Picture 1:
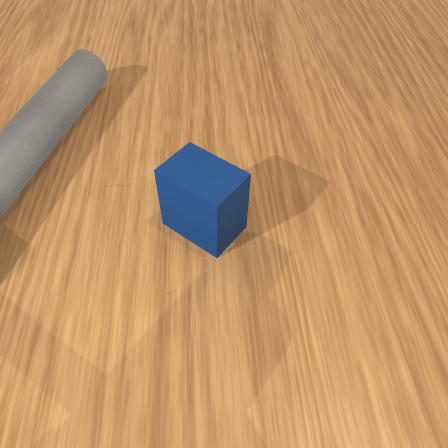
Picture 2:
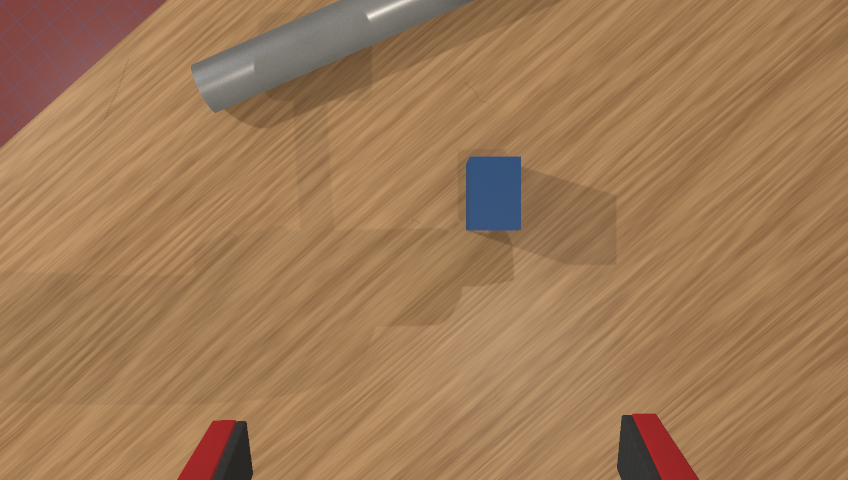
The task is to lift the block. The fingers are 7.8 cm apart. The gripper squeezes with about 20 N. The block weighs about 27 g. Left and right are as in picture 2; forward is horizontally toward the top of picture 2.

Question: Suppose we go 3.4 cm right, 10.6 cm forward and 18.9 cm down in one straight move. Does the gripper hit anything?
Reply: No
